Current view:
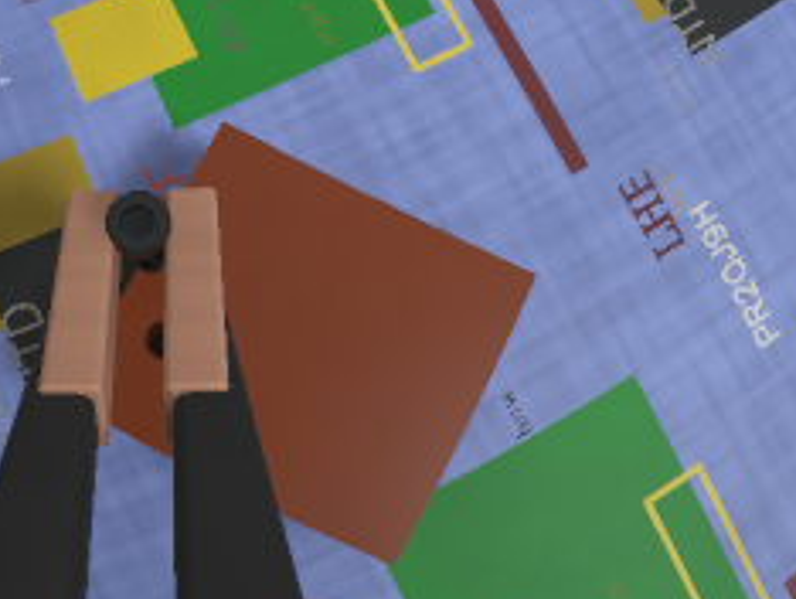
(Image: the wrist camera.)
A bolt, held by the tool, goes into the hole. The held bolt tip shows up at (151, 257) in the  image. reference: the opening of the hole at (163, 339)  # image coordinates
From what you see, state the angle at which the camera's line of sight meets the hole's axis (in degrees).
4 degrees

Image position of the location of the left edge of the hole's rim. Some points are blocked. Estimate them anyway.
(144, 339)

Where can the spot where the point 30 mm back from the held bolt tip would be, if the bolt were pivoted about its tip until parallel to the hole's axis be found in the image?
(140, 228)

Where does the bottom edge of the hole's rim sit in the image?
(163, 357)

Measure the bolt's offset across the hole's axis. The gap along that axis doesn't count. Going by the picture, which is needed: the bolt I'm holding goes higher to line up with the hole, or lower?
lower

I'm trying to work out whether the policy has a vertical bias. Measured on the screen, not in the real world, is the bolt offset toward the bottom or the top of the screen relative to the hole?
Top

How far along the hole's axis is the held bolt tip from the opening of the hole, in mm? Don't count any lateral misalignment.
Hard to tell from nearly end-on: roughly 0 to 19 mm. A look from the side would help.

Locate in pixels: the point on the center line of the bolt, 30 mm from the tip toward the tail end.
(140, 228)

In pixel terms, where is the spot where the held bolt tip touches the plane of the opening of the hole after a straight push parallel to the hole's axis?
(152, 260)

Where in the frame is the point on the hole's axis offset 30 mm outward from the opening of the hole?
(154, 327)
